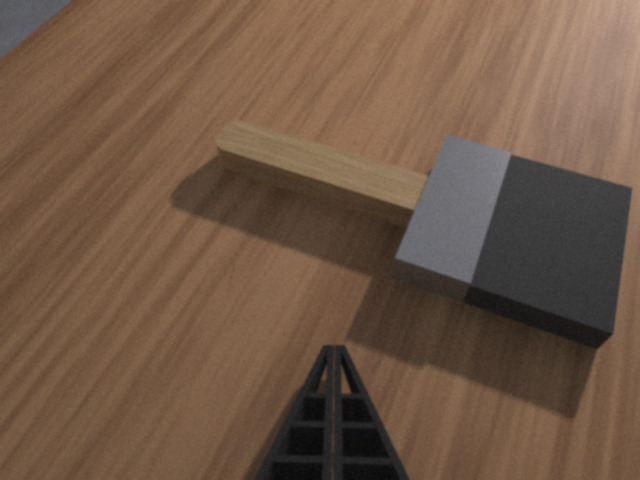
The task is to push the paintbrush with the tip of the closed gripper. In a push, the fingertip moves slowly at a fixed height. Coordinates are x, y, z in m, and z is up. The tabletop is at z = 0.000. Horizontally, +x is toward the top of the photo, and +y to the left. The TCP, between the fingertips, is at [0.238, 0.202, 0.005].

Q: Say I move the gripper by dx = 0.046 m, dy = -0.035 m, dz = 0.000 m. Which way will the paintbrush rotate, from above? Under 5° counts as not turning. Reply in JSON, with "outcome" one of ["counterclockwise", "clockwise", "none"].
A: {"outcome": "none"}

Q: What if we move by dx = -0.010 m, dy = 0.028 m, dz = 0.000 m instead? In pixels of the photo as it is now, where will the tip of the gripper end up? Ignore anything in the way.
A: [244, 381]

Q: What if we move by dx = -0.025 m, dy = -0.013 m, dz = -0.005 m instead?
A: [379, 434]
